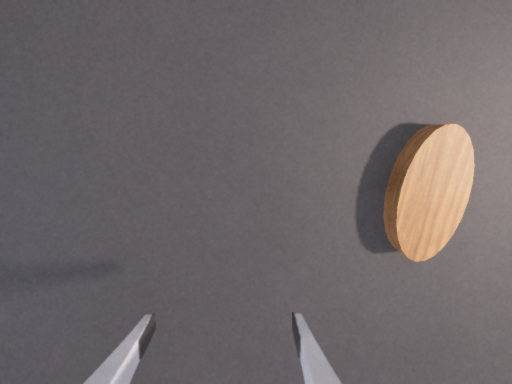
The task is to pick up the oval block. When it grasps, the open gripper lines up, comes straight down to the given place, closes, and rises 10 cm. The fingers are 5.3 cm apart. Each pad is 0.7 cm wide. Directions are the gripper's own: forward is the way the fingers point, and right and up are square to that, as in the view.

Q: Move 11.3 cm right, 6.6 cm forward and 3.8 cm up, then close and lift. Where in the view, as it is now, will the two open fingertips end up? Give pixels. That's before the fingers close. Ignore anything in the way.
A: [383, 193] and [475, 193]

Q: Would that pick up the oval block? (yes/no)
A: yes
